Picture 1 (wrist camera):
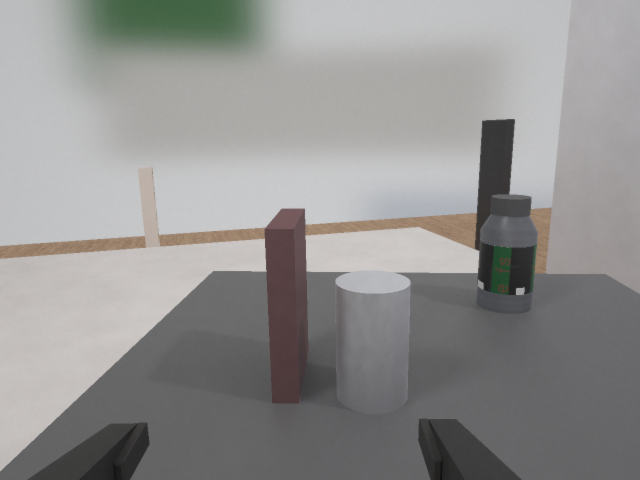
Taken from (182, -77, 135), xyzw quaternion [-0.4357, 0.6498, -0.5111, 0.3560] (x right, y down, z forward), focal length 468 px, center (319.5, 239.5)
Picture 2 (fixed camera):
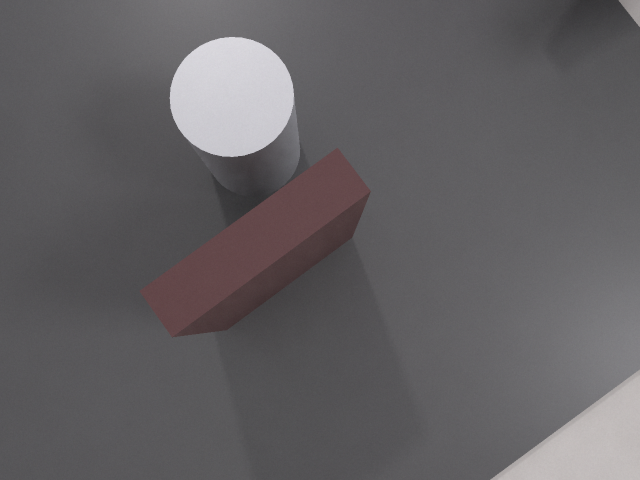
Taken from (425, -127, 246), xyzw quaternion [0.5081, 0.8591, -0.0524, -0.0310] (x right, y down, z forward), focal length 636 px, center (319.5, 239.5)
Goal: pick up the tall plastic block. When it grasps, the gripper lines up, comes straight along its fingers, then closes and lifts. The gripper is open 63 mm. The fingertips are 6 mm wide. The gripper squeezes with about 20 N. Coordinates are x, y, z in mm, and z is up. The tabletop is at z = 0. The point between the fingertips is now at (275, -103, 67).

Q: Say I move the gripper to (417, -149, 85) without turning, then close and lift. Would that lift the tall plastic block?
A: Yes

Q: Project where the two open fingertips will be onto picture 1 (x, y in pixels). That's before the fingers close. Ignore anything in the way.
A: (226, 228) and (344, 226)

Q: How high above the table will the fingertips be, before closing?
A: 85 mm
